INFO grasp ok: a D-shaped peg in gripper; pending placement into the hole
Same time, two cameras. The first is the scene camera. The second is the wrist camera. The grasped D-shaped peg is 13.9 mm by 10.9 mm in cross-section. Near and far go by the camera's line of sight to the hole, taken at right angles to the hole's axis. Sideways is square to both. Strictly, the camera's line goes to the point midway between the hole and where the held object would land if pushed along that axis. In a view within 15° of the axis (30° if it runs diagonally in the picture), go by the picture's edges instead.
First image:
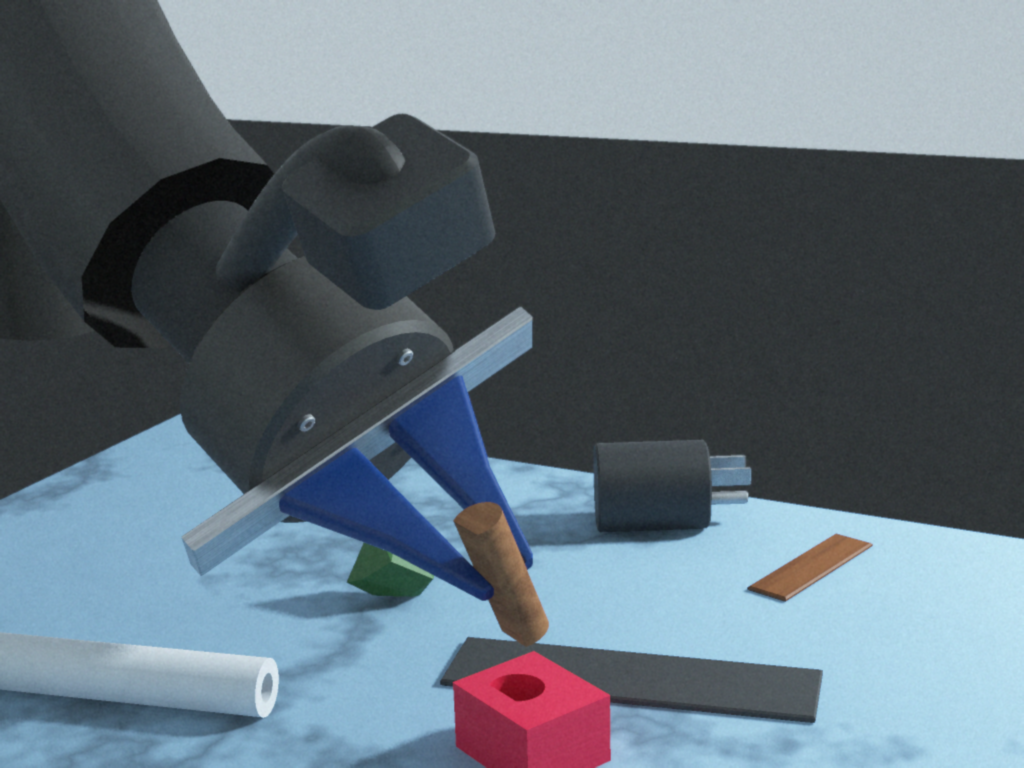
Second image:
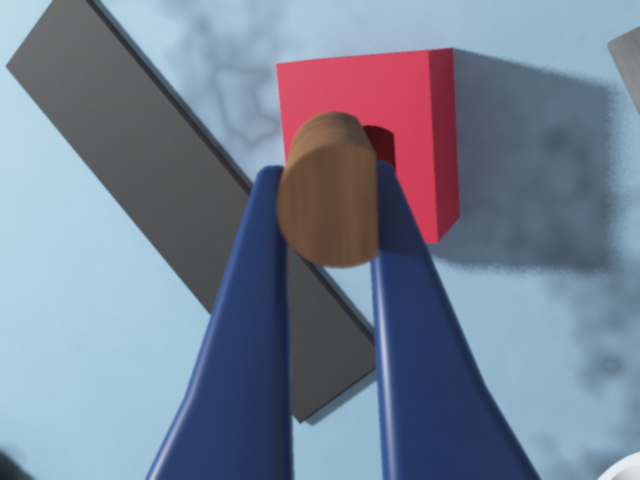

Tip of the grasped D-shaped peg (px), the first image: (524, 630)
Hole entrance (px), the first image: (516, 687)
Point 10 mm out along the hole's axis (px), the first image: (515, 655)
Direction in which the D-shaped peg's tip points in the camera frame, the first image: [0.32, 0.81, 0.48]
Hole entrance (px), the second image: (370, 168)
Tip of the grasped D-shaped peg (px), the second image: (334, 155)
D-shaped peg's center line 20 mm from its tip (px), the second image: (336, 177)
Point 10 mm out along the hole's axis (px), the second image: (352, 178)
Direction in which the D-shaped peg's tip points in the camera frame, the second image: [0.00, -0.25, 0.97]
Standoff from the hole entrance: 20 mm
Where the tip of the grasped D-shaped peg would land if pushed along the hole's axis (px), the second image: (371, 138)
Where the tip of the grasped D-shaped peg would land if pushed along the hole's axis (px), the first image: (526, 695)
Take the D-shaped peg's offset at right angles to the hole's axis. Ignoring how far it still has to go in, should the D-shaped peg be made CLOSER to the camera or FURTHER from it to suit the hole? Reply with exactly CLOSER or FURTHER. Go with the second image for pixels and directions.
FURTHER
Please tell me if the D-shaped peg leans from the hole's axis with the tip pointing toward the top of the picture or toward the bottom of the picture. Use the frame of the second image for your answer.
Up
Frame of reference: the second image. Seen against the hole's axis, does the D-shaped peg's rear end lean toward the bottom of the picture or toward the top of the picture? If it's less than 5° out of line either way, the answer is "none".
Down
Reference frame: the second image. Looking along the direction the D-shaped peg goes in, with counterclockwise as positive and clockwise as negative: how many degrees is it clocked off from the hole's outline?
-2°
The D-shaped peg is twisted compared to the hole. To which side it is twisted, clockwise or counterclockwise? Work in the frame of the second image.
Clockwise
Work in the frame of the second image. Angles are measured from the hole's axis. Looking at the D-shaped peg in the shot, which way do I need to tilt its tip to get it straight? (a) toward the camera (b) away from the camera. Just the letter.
a
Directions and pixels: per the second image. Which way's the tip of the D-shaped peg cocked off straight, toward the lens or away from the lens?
Away
